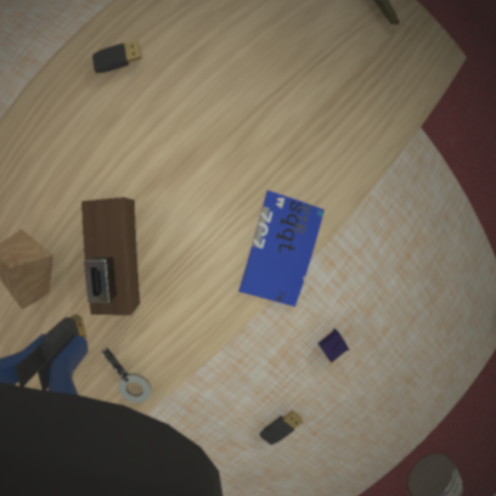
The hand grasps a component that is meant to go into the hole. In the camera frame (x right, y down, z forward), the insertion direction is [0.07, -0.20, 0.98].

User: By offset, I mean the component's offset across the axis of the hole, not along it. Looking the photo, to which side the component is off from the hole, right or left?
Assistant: Left

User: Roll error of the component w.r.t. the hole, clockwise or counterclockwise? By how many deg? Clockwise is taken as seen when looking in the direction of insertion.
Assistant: Counterclockwise, 7°

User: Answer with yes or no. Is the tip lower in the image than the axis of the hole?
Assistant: Yes

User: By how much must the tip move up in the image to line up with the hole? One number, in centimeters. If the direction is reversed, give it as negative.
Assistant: 1.95

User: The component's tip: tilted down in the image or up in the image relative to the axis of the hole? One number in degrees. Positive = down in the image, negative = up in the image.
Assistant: -2

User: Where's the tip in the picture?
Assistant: [80, 327]

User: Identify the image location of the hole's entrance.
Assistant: [96, 281]

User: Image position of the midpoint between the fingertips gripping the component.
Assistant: [65, 342]

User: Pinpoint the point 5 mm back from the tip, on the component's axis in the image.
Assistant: [76, 332]

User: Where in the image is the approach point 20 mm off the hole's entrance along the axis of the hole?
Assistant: [79, 292]

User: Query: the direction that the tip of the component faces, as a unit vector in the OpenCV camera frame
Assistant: [0.06, -0.24, 0.97]

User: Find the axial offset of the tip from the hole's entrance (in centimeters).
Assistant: 1.11 cm

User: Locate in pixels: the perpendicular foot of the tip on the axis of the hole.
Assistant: [87, 287]

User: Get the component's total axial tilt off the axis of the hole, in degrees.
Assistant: 3°
